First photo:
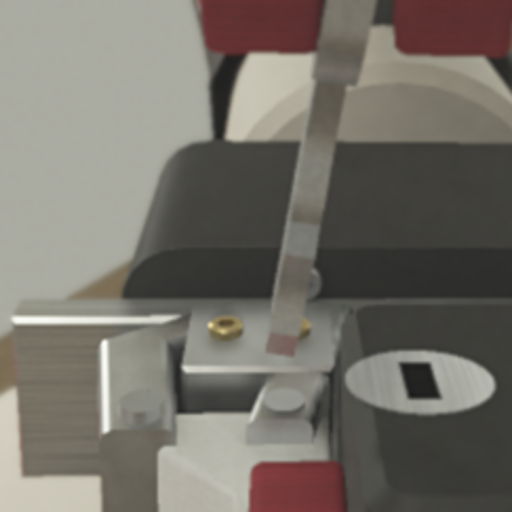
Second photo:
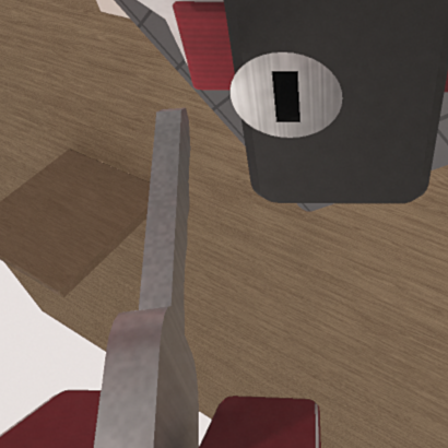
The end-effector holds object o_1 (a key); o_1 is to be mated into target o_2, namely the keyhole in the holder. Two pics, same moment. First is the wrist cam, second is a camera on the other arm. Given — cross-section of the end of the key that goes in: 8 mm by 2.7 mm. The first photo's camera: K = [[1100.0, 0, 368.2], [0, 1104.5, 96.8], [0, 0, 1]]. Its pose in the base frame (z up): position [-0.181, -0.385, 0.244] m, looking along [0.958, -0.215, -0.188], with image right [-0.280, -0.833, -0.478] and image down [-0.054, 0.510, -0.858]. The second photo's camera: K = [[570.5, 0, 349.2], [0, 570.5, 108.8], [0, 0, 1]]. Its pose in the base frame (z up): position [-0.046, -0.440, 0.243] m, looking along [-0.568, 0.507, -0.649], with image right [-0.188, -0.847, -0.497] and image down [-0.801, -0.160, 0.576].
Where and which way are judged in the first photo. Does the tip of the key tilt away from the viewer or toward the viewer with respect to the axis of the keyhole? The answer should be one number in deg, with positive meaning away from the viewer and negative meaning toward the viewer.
5.0
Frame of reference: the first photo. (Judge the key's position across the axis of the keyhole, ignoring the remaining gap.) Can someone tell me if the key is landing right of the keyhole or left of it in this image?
It's landing left of it.
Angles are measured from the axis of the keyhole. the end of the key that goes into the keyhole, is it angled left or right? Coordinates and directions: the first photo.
left
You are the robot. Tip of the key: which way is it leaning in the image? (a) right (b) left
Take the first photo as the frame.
b
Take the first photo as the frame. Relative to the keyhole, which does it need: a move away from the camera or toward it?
away
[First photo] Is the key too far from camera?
No
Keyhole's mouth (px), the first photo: [419, 380]
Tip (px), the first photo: [279, 348]
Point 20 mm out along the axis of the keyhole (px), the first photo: [426, 172]
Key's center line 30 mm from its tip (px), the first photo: [338, 33]
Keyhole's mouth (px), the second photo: [286, 97]
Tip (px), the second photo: [176, 115]
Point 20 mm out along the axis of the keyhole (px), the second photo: [271, 228]
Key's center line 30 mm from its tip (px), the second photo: [160, 371]
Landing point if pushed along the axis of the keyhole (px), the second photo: [181, 97]
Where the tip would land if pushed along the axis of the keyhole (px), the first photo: [279, 382]
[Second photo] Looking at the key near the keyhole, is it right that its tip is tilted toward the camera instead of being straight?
Yes
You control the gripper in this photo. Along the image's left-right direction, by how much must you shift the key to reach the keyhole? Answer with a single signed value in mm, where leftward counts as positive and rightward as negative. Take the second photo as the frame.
-12.6 mm
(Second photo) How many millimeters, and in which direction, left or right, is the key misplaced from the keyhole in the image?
12.6 mm, left
